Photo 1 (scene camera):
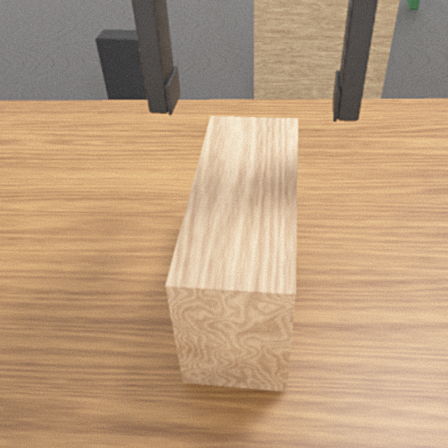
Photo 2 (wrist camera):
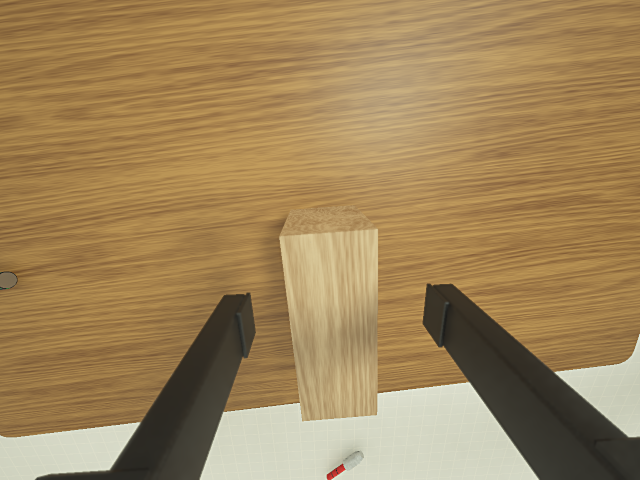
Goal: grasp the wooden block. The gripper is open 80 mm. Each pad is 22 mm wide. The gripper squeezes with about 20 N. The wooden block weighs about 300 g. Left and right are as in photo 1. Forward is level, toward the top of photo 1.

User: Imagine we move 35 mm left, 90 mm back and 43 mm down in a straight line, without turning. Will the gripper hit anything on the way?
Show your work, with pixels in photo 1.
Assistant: Path of the gripper's tip: [252, 108] to [182, 301]
Height above the table: 96 mm to 54 mm
After 70 mm, a finger hits the wooden block at [296, 243].
Answer: Yes.
